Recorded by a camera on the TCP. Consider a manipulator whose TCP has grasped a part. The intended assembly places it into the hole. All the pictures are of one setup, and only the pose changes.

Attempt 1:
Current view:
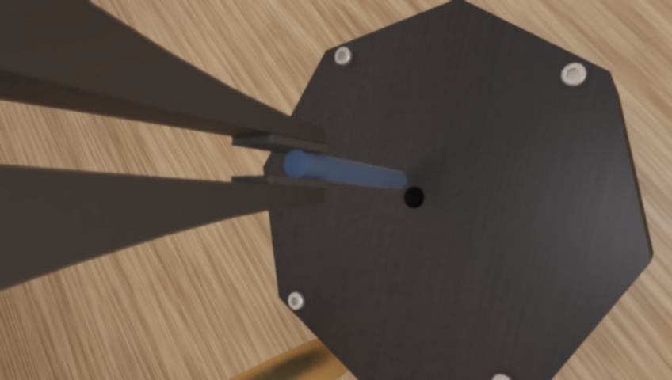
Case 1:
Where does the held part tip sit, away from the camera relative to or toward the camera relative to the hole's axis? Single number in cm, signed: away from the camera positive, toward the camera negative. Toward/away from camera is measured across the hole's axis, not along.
+0.28
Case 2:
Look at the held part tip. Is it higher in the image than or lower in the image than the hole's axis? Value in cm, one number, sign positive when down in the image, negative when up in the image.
-0.53
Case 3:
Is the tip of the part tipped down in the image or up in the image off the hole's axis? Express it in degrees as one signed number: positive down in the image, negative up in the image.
+1
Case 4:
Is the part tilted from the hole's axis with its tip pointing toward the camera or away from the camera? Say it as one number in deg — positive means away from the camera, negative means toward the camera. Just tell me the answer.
+5

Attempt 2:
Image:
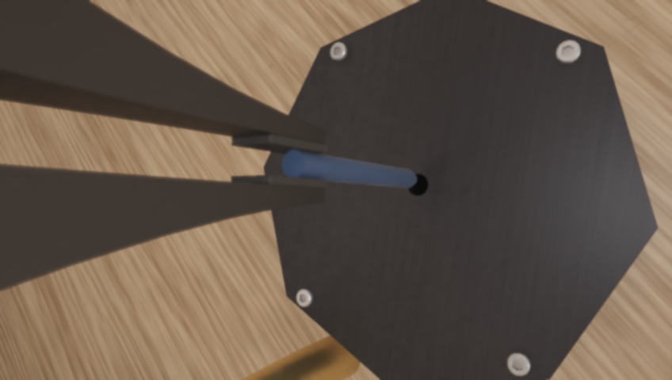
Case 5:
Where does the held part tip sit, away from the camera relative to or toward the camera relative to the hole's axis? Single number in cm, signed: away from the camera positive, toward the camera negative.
-0.02
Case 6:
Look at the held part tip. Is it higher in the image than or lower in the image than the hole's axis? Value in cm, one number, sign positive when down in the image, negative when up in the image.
-0.16
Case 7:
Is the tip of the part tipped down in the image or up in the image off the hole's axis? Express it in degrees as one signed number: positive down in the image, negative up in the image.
0
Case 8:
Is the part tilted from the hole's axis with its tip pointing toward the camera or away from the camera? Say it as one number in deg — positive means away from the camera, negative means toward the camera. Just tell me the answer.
0

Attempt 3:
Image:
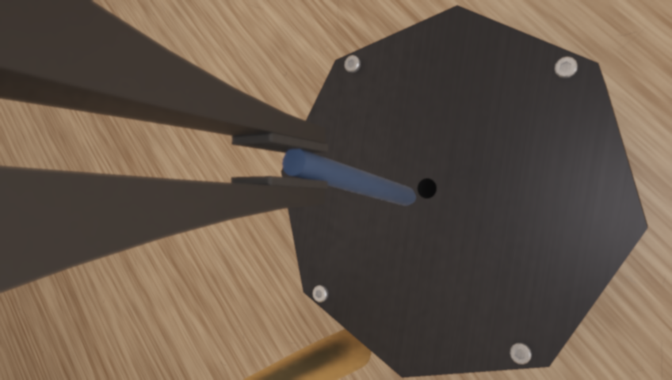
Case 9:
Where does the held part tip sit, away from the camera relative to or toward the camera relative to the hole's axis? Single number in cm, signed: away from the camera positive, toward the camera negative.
-0.31
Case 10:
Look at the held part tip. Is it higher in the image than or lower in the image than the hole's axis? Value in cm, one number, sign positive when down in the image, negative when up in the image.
+0.37
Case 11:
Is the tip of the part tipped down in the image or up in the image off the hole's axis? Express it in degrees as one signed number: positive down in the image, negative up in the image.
+6

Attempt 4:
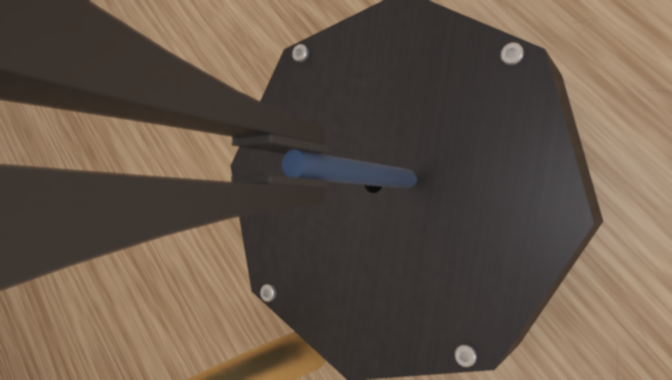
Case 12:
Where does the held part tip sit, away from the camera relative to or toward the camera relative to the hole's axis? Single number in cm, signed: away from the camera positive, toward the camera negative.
-1.59
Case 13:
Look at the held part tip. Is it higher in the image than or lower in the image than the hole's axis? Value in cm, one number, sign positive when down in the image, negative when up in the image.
-0.26
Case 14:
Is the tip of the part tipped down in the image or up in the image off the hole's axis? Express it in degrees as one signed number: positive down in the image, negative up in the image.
0
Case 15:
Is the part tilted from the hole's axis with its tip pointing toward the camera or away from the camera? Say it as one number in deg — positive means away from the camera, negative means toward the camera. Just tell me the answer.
0

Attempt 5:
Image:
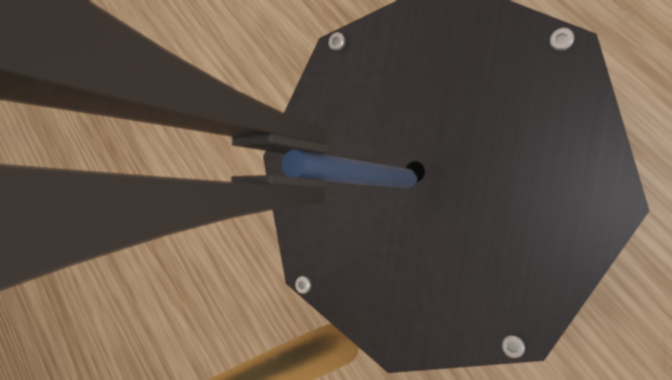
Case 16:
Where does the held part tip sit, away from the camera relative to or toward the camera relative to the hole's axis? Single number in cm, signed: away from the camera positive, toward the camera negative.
-0.29
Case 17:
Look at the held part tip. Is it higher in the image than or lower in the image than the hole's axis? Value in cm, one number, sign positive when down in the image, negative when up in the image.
+0.28
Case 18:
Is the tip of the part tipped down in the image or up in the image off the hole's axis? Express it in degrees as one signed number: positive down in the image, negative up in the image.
0
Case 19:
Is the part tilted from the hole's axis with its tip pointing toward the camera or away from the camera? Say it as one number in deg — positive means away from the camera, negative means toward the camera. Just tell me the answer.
0

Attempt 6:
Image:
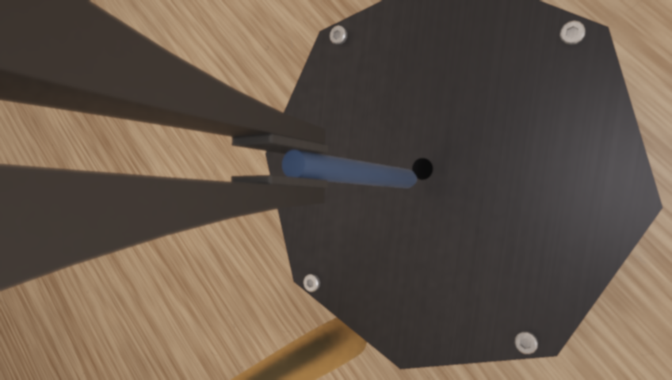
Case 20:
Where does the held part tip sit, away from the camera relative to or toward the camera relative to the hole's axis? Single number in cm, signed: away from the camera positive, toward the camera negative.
+0.09
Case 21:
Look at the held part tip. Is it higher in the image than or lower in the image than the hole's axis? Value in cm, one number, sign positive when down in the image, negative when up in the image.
+0.36
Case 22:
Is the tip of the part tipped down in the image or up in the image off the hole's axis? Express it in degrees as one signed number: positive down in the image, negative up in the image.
+3
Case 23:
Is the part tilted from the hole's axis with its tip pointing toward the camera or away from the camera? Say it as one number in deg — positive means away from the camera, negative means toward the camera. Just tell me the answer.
-1

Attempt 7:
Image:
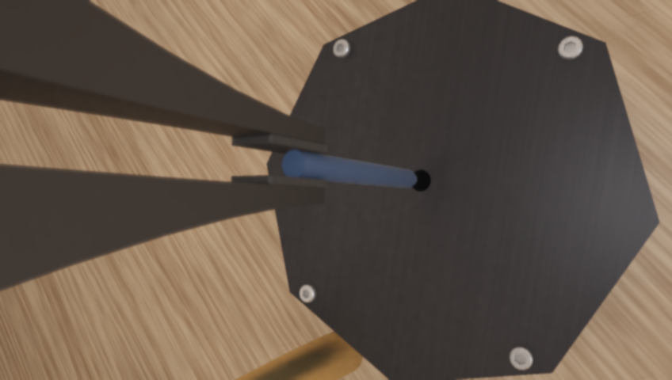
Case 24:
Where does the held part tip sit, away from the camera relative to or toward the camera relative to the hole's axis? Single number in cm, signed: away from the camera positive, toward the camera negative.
0.00
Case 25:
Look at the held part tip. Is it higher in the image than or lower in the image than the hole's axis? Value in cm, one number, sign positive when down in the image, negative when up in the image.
0.00
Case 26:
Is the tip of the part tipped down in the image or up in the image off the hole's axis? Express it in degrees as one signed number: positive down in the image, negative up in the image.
0
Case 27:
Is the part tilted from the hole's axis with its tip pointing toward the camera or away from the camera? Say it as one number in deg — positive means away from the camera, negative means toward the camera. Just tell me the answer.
0

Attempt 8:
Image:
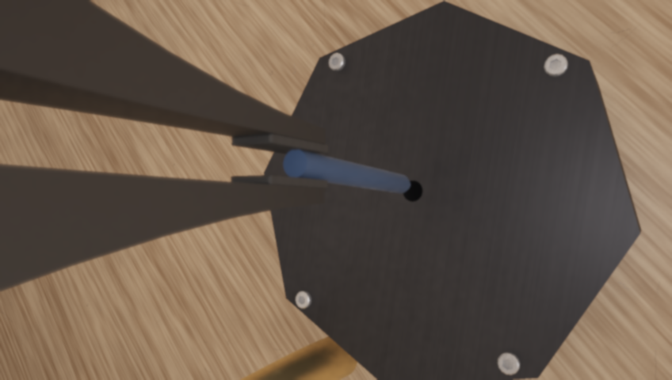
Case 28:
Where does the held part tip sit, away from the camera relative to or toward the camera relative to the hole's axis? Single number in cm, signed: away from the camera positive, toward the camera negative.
-0.21
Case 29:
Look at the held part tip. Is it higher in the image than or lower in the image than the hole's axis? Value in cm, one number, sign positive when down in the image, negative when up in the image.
-0.19
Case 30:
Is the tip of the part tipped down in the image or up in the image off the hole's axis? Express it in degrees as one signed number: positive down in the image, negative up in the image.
+2
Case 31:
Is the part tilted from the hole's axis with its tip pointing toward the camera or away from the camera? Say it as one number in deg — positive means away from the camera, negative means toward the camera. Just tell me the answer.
+2
